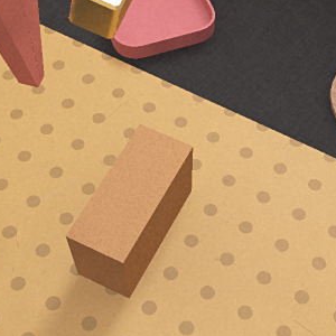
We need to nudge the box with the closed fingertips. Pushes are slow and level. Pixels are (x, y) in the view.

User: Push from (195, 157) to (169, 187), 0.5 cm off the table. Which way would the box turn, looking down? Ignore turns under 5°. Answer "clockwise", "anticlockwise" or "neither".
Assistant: neither
